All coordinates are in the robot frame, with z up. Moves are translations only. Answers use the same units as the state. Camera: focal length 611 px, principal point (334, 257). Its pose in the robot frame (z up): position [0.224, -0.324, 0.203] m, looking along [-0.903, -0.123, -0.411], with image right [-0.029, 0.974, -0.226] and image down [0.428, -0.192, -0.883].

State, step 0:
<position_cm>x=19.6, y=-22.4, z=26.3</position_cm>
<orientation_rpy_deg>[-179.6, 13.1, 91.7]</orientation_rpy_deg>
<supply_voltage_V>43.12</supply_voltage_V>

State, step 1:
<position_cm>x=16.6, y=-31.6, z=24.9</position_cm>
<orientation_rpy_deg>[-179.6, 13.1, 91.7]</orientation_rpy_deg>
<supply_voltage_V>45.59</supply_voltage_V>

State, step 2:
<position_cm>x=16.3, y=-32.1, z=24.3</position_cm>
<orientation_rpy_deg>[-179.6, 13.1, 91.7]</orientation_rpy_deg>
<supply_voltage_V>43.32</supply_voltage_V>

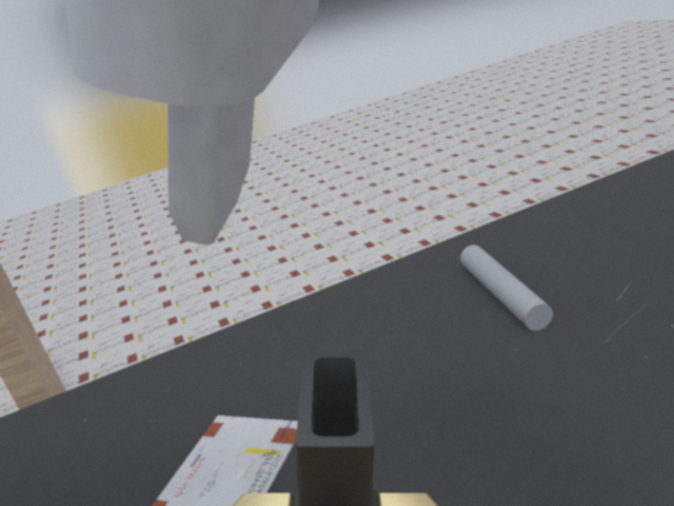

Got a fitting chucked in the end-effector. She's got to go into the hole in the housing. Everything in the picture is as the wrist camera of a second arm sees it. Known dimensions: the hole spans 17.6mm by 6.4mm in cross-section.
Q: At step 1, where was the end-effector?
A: x=16.6, y=-31.6, z=24.9
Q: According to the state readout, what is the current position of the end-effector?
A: x=16.3, y=-32.1, z=24.3
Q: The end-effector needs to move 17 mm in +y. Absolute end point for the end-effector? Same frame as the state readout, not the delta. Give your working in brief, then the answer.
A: Now at x=16.3, y=-32.1, z=24.3
Move by x=0.0, y=1.7, z=0.0
x: 16.3 + 0.0 = 16.3
y: -32.1 + 1.7 = -30.4
z: 24.3 + 0.0 = 24.3
Answer: x=16.3, y=-30.4, z=24.3
